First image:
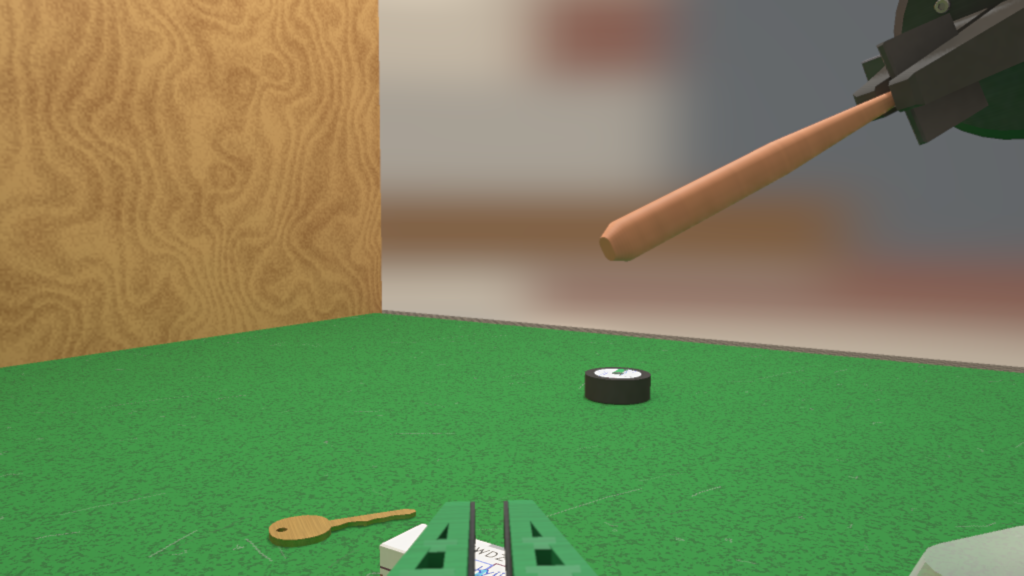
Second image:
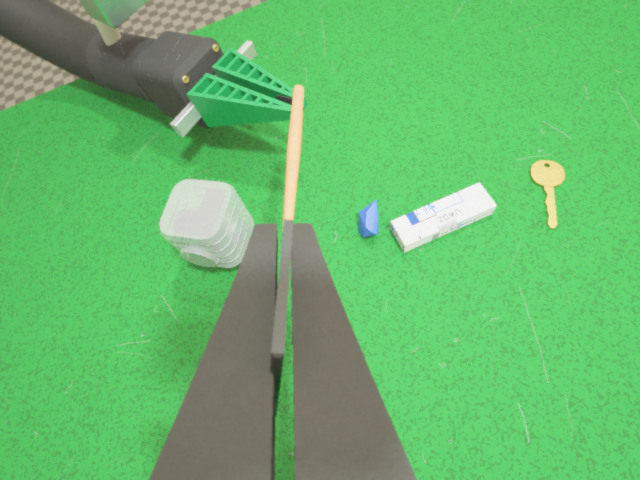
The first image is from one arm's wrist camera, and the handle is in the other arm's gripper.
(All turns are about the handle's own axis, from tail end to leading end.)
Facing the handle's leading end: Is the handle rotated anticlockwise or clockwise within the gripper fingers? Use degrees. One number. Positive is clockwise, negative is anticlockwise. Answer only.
-5

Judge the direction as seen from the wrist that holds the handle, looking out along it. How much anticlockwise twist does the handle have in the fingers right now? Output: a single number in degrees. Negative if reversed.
-5
